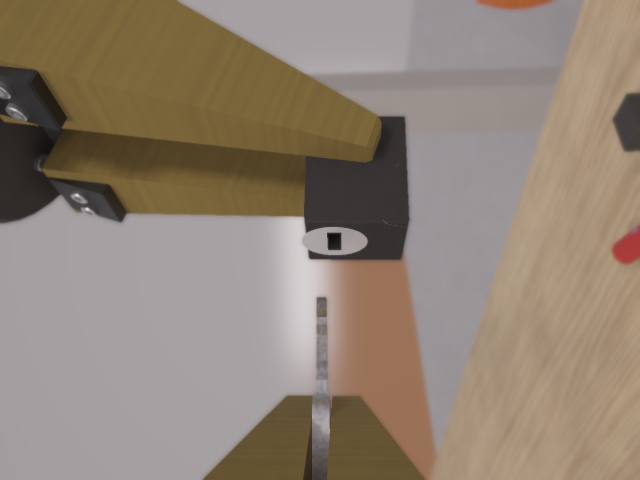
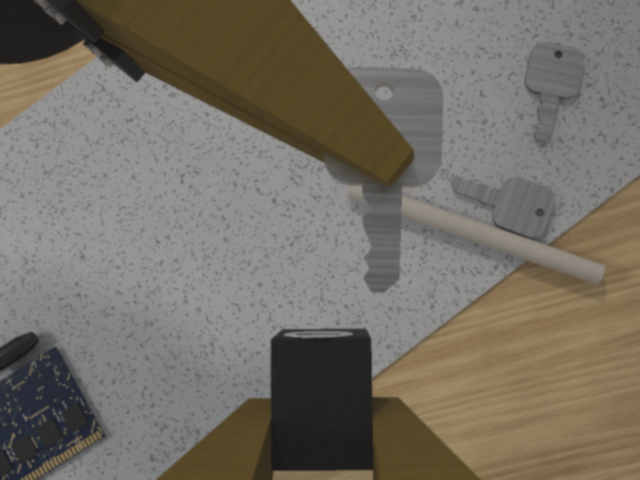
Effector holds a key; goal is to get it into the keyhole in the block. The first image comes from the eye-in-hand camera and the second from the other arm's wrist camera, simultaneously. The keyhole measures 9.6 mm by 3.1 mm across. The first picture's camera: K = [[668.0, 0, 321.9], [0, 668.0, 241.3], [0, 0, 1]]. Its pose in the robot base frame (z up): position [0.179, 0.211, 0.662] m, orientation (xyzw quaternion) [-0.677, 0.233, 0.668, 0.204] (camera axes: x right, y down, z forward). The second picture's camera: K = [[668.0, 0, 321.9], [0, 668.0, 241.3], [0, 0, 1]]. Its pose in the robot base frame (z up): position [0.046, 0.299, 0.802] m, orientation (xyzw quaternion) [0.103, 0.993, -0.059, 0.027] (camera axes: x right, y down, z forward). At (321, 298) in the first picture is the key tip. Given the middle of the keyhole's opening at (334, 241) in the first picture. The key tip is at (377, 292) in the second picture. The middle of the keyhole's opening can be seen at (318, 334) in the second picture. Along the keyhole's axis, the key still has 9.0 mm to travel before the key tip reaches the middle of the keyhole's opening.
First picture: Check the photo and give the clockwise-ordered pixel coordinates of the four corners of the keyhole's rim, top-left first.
(326, 232), (341, 232), (341, 250), (327, 250)

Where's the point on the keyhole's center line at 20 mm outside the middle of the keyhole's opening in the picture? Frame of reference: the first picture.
(333, 326)

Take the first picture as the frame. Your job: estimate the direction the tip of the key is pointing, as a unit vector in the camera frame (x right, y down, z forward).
[-0.01, -0.93, 0.38]

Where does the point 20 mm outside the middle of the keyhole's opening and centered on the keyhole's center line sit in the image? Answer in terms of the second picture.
(317, 242)

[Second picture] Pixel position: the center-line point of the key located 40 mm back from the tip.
(383, 107)

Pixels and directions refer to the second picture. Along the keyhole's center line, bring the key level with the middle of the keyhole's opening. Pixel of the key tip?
(378, 334)

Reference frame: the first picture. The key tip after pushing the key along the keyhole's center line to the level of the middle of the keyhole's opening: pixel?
(322, 263)

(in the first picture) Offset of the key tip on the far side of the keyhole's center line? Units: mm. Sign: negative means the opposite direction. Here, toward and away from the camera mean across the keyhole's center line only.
12.9

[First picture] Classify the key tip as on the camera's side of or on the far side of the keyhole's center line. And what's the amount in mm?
far side, 12.9 mm

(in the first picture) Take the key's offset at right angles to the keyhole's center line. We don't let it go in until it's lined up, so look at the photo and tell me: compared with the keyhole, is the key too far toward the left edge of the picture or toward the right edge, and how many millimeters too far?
Toward the left edge, 2.7 mm

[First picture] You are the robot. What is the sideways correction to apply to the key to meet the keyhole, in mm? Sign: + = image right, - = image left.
+2.7 mm

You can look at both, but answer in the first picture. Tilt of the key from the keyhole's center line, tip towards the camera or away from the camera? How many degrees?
towards, 3°

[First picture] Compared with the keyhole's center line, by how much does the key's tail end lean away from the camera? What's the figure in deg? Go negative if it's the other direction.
3

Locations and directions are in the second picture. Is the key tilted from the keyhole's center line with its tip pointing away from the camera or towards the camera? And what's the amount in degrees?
towards, 1°

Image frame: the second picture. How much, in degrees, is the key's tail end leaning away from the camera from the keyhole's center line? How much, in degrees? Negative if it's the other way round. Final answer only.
1
